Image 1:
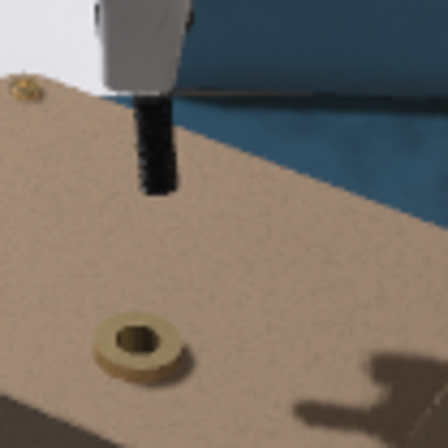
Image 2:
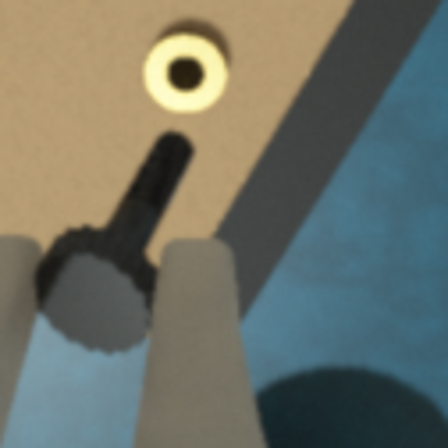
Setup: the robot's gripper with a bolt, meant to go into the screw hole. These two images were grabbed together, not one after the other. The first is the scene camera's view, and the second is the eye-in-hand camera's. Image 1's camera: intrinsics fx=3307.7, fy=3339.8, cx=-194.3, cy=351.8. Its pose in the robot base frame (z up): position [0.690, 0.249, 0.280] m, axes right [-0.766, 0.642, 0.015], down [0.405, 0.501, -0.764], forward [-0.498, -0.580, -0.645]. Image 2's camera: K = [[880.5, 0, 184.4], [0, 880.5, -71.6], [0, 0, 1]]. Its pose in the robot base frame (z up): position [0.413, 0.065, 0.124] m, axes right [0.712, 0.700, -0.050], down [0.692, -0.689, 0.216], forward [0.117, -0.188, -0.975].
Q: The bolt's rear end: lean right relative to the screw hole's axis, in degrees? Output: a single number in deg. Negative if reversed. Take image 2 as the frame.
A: -14

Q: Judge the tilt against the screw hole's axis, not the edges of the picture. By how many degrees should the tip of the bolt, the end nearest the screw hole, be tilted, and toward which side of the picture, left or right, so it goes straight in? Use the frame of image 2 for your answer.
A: 14° to the left

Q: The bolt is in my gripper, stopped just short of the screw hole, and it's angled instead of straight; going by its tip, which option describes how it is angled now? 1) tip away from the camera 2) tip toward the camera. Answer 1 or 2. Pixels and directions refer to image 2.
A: 2
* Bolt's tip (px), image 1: (159, 189)
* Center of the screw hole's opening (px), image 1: (138, 340)
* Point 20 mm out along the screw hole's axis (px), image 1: (150, 217)
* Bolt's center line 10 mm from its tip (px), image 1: (153, 113)
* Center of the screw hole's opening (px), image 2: (185, 74)
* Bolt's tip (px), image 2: (175, 147)
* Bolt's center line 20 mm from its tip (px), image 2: (109, 268)
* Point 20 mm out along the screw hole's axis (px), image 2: (177, 136)
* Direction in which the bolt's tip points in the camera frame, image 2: [0.31, -0.37, 0.88]
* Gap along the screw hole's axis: 24.5 mm
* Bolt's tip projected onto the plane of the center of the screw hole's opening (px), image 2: (186, 69)
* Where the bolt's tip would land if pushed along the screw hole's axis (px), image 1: (144, 341)
